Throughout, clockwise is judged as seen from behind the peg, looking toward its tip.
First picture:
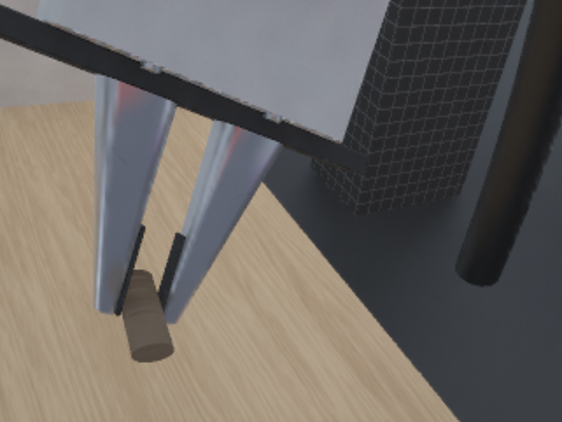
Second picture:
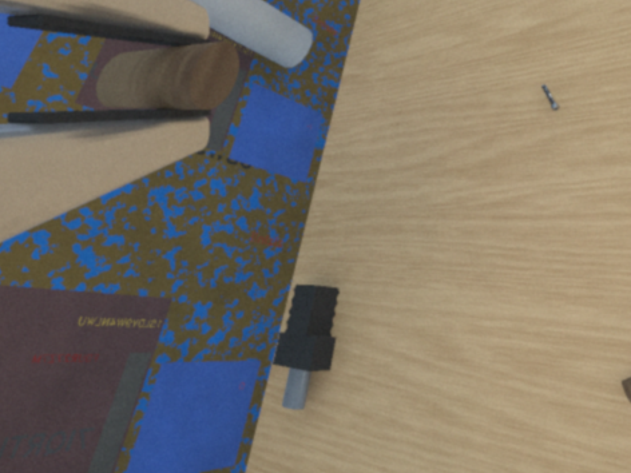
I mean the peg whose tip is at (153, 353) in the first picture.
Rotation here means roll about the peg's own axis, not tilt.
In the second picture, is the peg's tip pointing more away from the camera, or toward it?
Away
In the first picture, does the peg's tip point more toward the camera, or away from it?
Toward
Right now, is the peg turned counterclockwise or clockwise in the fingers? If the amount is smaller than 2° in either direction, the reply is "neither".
Clockwise
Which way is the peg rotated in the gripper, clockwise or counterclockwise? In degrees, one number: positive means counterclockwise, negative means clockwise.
-23
